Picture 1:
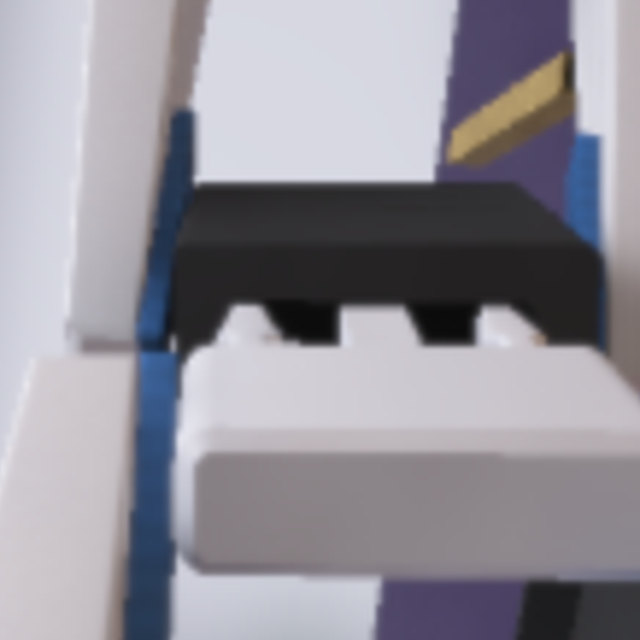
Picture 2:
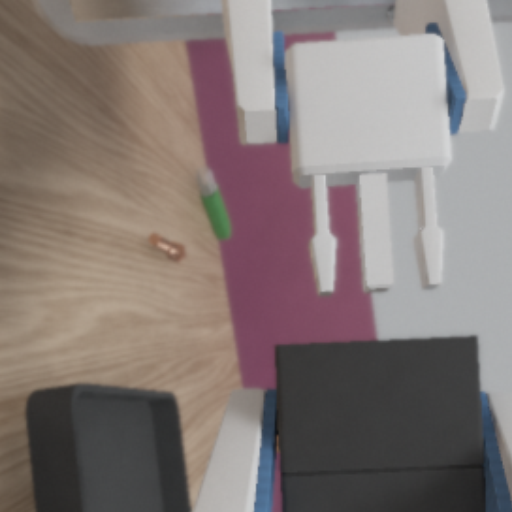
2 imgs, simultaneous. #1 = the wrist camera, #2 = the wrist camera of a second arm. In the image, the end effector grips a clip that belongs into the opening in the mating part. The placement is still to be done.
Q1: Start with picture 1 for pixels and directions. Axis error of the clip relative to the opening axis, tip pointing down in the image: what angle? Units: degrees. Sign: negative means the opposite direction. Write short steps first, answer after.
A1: Tip at (370, 340)
30 mm back along its center line: (410, 450)
If it were straight, that would be at (401, 442)
The difference has a component of 7.7 px down in the image
At about 17.12 px/mm, that's 7.7 / 17.12 = 0.4 mm
Its back end leans asin(0.4 / 30) = 1° that way, so its tip points up in the image
Answer: -1

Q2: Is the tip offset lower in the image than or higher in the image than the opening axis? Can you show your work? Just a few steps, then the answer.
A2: Tip at (370, 340), opening at (383, 342)
Gap along the axis ≈ 8.8 mm
Pushed straight in, it lands at (364, 318)
Its miss has a component of 23.9 px up in the image
Scale that way ≈ 12.75 px/mm
Offset = 23.9 / 12.75 = 1.9 mm
Answer: Higher

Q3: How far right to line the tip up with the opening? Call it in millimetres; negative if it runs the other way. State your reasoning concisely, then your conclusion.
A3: Tip at (370, 340), opening at (383, 342)
Gap along the axis ≈ 8.8 mm
Pushed straight in, it lands at (364, 318)
Its miss has a component of 20.1 px left
Scale that way ≈ 13.06 px/mm
Offset = 20.1 / 13.06 = 1.5 mm
Answer: 1.5

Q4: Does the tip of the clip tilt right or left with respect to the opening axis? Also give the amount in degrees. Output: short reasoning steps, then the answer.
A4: Tip at (370, 340)
30 mm back along its center line: (410, 450)
If it were straight, that would be at (401, 442)
The difference has a component of 9.8 px right
At about 17.79 px/mm, that's 9.8 / 17.79 = 0.6 mm
Its back end leans asin(0.6 / 30) = 1° that way, so its tip points left
Answer: Left, 1°

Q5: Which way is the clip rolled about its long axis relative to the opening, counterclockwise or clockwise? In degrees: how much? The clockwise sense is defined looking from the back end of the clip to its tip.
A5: 0°

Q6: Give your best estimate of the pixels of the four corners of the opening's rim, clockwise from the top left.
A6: (230, 300), (540, 302), (536, 384), (229, 380)

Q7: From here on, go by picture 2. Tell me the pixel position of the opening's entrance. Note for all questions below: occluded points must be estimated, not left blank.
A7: (370, 344)

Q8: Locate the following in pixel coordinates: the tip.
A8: (378, 290)

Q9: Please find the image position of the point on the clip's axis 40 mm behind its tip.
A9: (362, 56)

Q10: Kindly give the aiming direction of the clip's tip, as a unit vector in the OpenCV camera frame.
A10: [0.06, 1.00, -0.03]

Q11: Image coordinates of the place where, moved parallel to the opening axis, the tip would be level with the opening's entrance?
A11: (380, 342)

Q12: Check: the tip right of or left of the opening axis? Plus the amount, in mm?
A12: Right, 1.8 mm

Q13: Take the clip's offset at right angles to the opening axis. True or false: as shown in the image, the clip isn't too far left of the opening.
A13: True
